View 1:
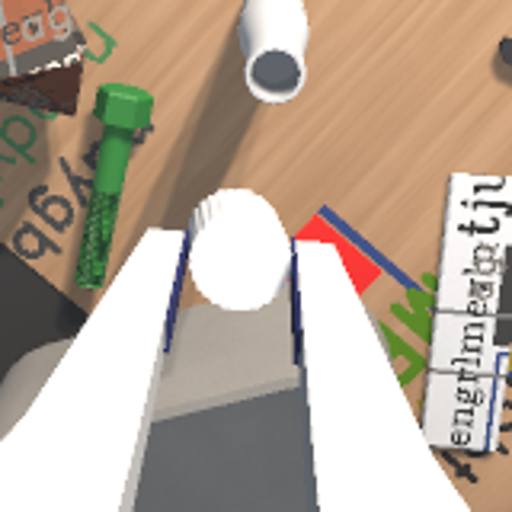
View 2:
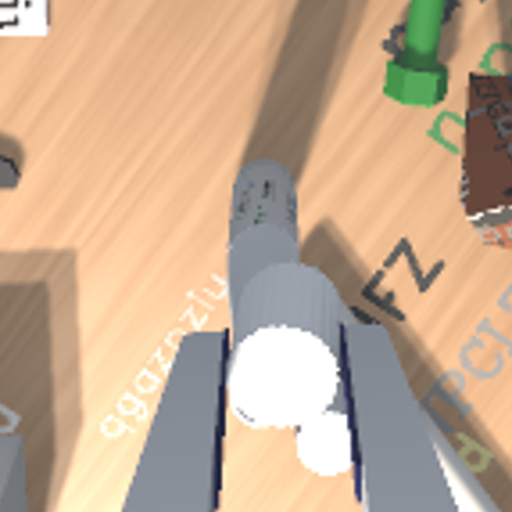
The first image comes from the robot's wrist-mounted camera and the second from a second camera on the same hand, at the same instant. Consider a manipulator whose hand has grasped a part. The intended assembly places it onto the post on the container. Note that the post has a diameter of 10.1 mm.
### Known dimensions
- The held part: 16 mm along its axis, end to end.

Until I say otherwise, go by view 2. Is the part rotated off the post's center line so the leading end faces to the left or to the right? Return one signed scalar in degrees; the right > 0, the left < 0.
5
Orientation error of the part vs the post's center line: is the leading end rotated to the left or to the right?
right
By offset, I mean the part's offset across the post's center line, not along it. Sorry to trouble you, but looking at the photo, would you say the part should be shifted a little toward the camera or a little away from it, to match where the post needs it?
away
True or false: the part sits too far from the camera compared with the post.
False
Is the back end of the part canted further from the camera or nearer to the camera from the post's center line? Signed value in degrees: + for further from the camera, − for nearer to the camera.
6
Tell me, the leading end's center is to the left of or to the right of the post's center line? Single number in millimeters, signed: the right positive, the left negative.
4
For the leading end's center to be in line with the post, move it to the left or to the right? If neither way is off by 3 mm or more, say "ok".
left
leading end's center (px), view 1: (233, 234)
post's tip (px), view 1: (275, 74)
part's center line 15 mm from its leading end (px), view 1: (240, 259)
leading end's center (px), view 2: (290, 309)
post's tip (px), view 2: (261, 397)
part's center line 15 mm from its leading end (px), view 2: (282, 373)
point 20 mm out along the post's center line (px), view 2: (260, 472)
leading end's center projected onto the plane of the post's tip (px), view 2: (288, 259)
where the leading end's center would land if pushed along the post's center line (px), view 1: (236, 202)
